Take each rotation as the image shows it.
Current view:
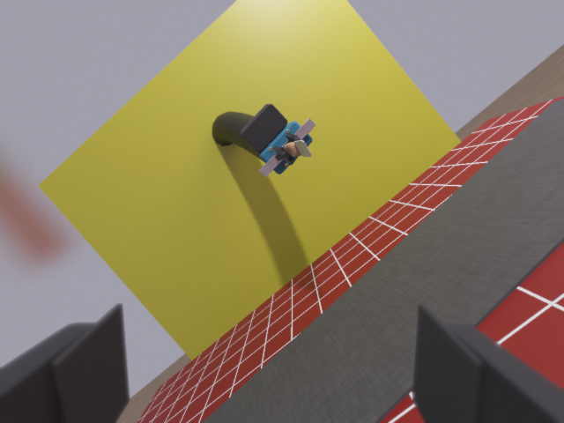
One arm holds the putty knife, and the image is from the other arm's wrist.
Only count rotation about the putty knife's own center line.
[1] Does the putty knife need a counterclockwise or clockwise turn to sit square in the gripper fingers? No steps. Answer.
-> Counterclockwise
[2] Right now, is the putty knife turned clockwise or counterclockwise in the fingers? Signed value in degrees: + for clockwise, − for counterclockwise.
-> 15
